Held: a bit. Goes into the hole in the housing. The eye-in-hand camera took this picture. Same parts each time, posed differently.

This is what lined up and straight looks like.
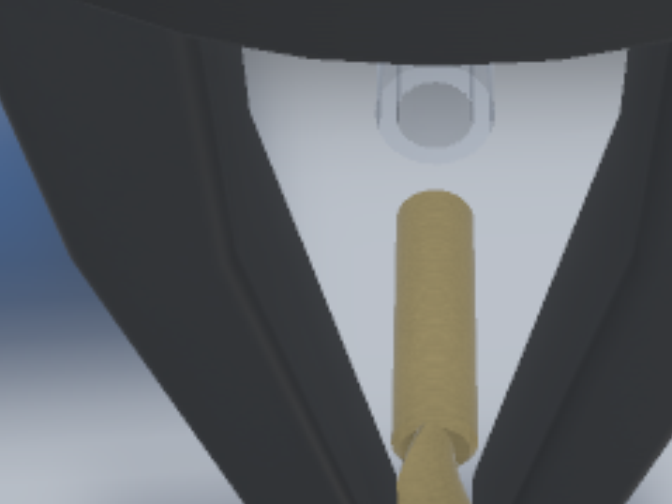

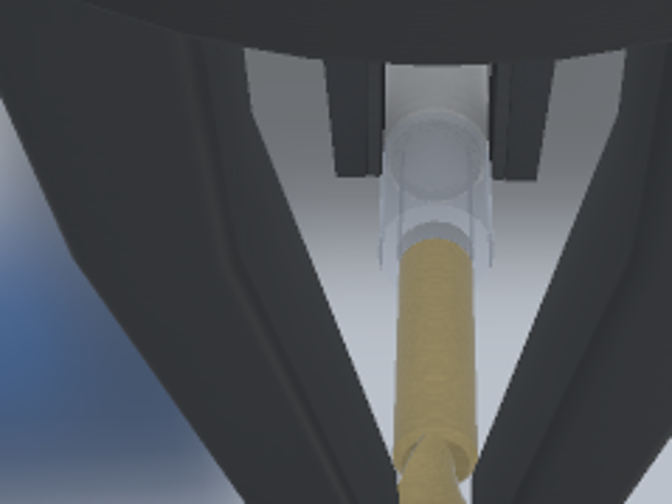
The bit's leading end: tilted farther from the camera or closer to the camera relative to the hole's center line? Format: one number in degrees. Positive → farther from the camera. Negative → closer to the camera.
+2
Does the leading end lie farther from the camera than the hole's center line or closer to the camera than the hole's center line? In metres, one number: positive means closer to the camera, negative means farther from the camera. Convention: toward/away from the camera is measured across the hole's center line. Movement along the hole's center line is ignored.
+0.0049
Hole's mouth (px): (435, 253)
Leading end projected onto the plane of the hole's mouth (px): (436, 229)

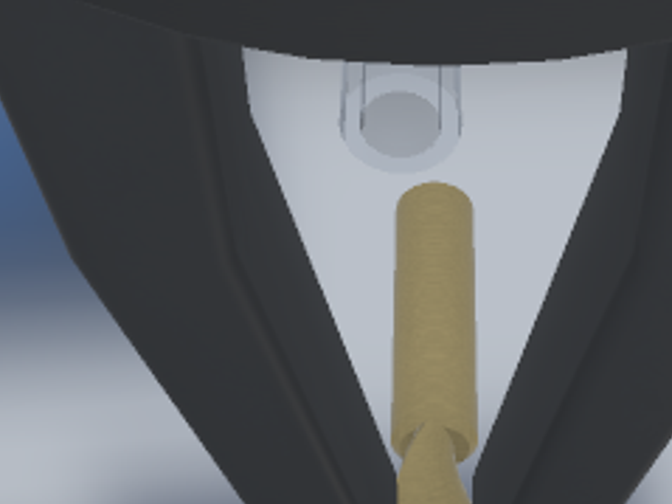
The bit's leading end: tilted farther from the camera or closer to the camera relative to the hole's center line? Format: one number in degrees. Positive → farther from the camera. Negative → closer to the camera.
0
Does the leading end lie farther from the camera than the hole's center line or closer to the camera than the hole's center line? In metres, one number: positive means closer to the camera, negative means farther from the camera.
-0.0014
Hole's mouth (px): (400, 125)
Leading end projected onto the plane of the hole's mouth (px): (434, 133)

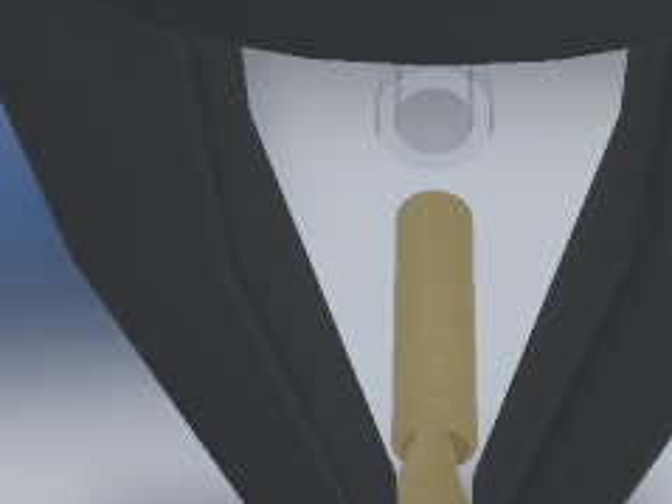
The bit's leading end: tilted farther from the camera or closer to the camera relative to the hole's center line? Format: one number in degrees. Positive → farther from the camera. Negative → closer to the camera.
0
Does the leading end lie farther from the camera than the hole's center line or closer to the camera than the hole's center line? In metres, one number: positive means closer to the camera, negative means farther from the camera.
0.0000
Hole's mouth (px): (434, 121)
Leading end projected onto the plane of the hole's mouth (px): (434, 121)
